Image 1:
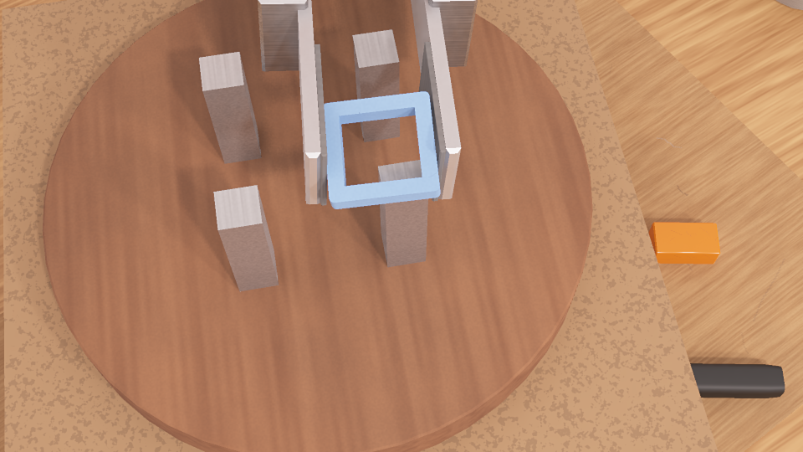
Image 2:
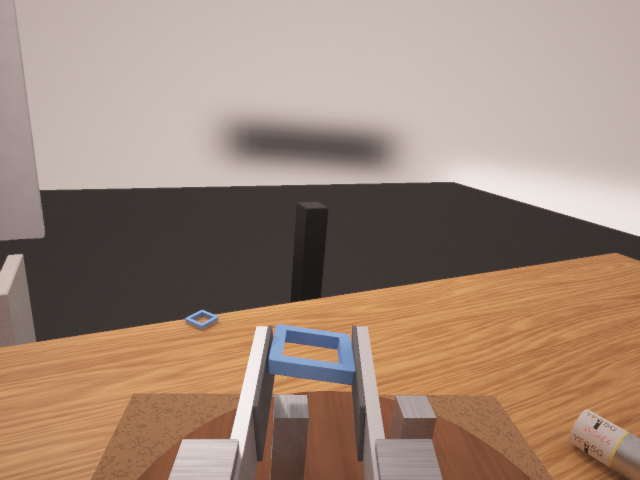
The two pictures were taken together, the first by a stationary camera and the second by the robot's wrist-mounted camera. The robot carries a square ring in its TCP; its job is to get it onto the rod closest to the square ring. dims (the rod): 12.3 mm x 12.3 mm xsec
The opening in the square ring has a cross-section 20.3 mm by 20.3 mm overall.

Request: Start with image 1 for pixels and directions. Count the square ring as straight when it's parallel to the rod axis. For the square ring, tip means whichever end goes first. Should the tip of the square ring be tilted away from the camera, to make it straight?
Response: No

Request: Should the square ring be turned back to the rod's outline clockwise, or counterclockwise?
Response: counterclockwise

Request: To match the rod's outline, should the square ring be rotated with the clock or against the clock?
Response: against

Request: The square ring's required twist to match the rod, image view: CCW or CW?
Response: CCW

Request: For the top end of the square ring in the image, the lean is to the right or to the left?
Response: left

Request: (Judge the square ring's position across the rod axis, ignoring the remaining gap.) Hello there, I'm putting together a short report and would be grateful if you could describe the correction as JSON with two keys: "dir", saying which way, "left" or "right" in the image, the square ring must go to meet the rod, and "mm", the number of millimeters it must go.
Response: {"dir": "right", "mm": 6}

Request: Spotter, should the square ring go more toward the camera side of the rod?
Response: No

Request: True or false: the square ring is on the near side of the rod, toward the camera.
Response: True

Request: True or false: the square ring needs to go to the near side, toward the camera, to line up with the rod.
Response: False
